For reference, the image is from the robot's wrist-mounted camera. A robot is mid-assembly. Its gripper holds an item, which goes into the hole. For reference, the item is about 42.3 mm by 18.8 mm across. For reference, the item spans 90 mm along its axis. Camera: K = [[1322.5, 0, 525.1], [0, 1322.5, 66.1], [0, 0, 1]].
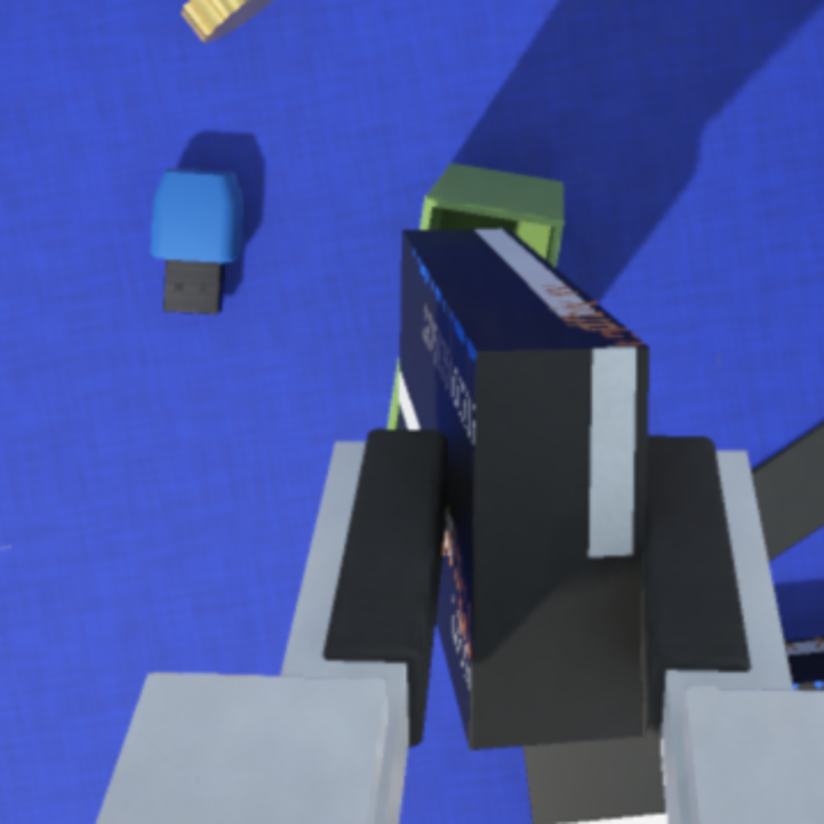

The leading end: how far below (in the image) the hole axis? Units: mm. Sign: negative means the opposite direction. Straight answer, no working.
0.0

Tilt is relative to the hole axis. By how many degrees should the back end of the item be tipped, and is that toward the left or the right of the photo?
12°, toward the left.

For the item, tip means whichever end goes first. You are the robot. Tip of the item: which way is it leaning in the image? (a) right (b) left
b

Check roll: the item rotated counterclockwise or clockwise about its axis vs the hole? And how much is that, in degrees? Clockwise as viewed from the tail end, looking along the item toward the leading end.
Counterclockwise, 8 deg

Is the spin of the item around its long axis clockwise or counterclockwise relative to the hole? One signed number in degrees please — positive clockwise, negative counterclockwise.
-8

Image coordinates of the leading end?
[454, 351]

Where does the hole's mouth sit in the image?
[472, 342]

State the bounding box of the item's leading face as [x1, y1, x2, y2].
[397, 228, 509, 474]

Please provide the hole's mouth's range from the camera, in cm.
24.0 cm

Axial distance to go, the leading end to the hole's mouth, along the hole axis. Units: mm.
Can't tell exactly when looking along the axis: roughly 0 to 11 mm. A look from the side would settle it.

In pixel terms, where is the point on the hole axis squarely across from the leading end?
[469, 350]

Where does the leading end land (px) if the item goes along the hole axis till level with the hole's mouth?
[456, 342]
